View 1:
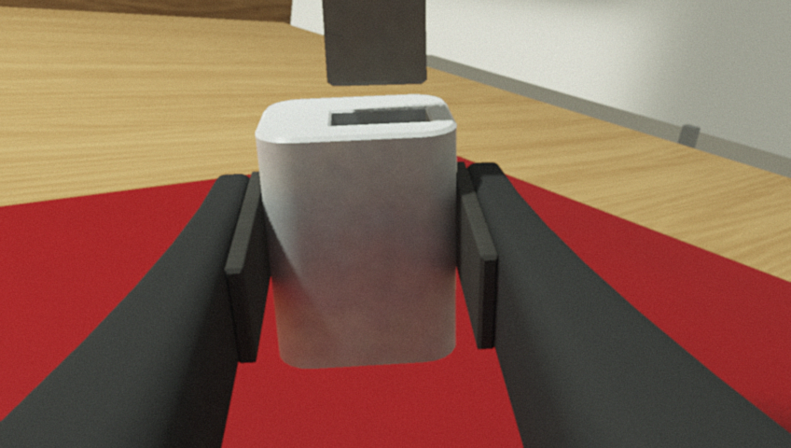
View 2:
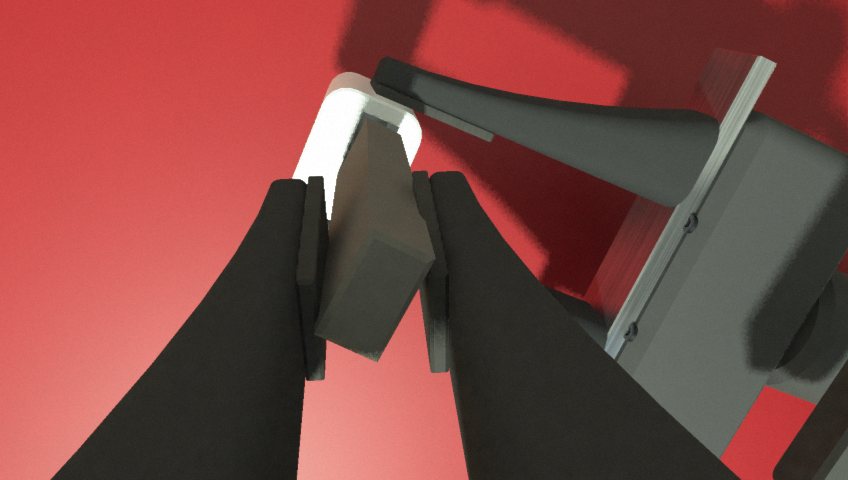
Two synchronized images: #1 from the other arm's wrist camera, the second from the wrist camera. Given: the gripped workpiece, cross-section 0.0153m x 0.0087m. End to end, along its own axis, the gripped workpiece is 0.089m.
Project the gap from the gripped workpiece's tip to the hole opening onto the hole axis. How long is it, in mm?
5.7 mm
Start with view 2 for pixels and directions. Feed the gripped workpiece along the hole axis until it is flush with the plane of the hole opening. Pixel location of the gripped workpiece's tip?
(368, 150)
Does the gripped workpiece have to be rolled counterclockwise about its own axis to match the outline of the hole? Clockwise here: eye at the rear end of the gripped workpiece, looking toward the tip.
yes
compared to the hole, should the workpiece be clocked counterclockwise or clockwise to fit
counterclockwise
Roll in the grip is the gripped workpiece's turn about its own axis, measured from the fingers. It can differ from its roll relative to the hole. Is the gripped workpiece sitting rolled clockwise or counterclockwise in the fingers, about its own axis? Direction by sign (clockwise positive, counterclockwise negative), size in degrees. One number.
+30
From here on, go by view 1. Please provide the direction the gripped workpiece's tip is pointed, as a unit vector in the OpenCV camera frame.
[0.03, 0.92, 0.40]
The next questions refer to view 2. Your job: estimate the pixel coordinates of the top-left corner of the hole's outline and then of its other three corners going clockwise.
(363, 111), (399, 127), (373, 187), (337, 173)
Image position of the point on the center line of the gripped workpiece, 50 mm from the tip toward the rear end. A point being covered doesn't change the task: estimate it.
(370, 212)
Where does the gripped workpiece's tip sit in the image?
(368, 155)
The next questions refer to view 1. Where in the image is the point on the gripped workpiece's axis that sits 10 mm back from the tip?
(375, 15)
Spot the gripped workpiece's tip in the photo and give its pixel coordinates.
(378, 80)
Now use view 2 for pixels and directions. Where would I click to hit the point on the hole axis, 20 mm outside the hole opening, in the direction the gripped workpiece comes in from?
(369, 168)
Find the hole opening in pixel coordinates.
(368, 150)
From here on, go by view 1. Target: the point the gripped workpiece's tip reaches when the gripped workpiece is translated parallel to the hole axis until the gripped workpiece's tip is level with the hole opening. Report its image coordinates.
(379, 115)
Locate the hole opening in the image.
(379, 115)
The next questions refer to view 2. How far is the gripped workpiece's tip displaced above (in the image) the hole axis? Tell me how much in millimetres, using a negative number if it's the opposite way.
0.0
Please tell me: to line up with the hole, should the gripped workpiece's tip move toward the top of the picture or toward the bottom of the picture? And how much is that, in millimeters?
0.0 mm
